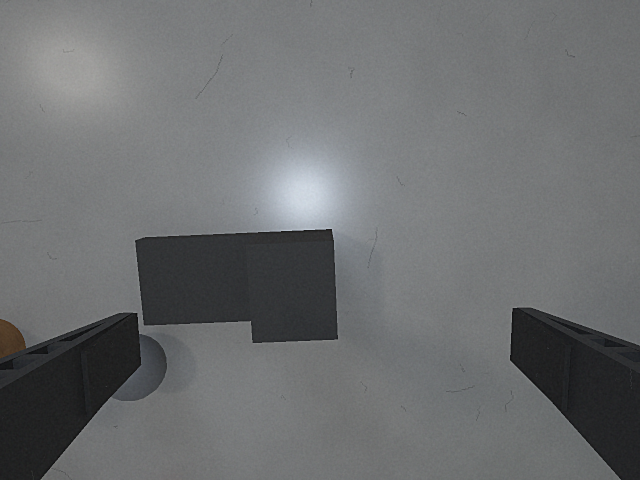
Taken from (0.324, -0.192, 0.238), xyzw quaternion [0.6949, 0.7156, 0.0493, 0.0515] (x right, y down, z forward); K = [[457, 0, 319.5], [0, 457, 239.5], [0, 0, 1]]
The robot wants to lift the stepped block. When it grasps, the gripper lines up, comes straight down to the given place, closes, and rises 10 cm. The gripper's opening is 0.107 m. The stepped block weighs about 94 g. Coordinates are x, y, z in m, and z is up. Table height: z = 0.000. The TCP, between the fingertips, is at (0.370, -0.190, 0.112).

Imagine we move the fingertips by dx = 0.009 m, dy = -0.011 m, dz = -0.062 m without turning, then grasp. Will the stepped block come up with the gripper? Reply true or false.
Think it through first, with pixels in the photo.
Open fingertips: (173, 305) and (424, 302)
Their height above the table: 0.049 m
Way in: clear.
Between the pads: nothing. They close 0.006 m short of it.
Answer: false
